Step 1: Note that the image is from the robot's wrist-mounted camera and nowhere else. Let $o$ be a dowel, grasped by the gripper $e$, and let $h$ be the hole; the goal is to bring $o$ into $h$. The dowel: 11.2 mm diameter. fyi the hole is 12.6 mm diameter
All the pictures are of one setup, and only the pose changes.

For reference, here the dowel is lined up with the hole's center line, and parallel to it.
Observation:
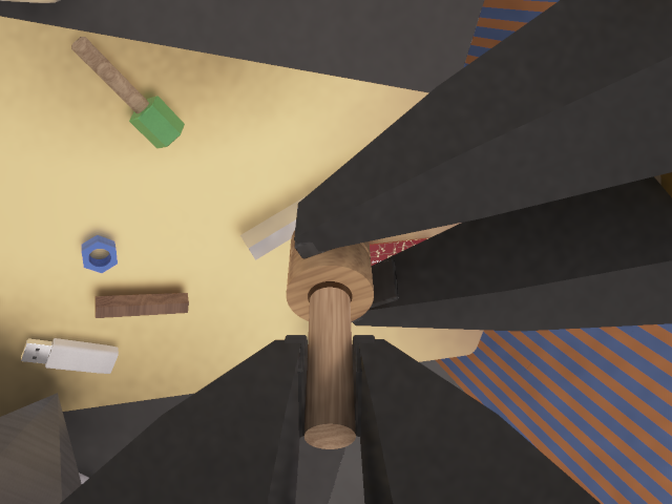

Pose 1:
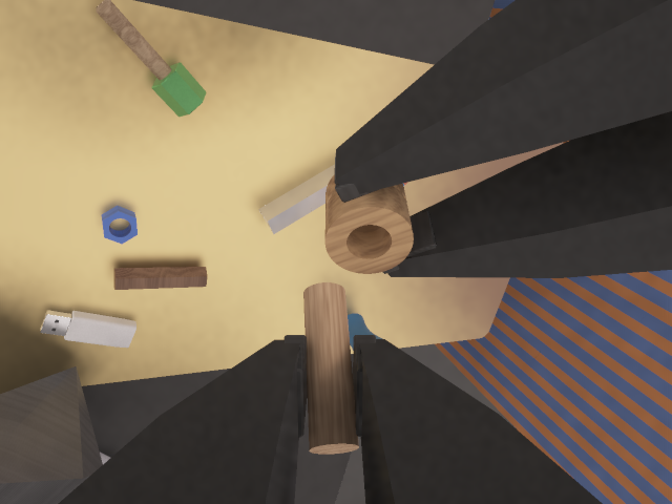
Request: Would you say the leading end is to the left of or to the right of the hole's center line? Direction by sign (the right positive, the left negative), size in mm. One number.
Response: -12.7

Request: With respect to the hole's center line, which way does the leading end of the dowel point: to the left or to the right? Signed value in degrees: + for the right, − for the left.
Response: -3

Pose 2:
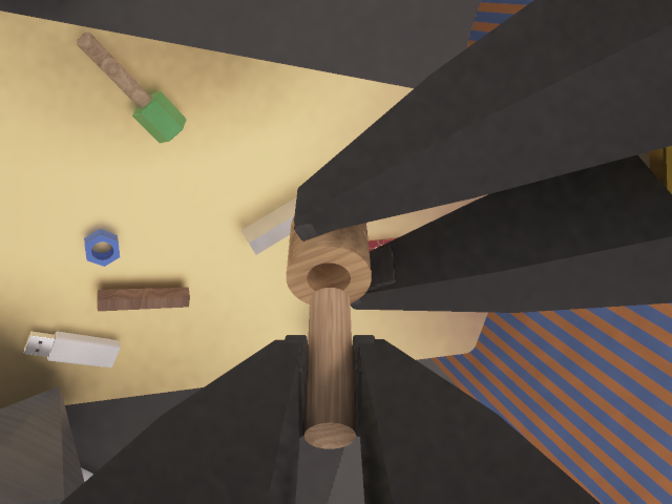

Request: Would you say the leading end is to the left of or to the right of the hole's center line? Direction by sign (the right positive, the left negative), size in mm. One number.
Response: 0.4

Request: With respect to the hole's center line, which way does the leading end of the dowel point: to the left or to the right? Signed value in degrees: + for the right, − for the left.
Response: 0

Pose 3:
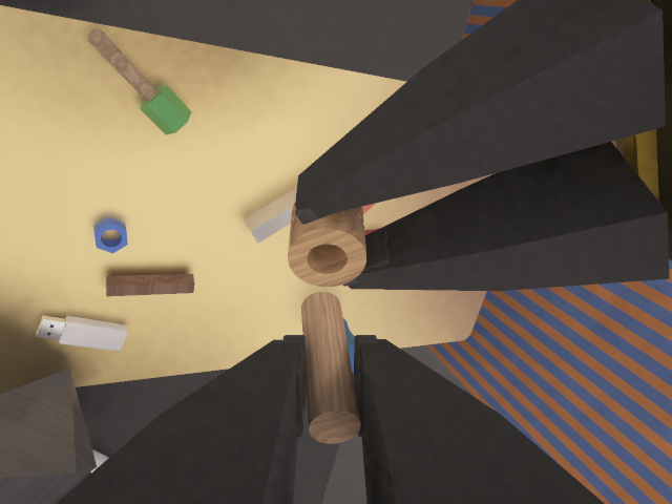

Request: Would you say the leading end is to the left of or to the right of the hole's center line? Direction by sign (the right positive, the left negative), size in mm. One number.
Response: -1.6

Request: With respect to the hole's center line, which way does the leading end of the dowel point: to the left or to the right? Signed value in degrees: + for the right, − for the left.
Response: -5

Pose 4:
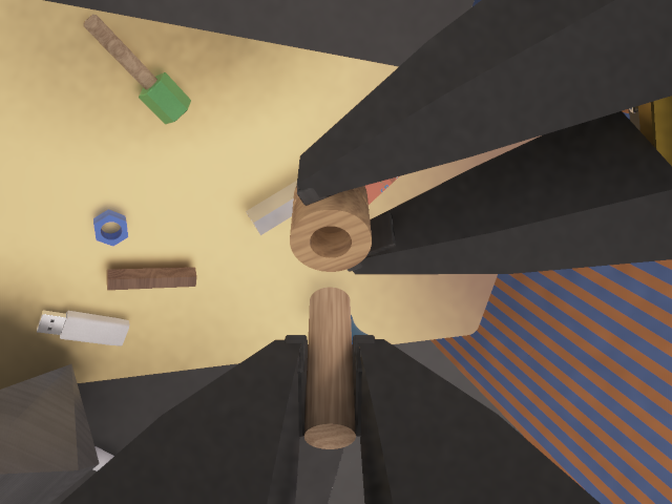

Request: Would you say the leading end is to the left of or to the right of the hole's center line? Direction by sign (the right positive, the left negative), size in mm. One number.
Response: -0.2

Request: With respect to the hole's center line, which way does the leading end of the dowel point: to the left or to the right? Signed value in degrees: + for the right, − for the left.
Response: 0
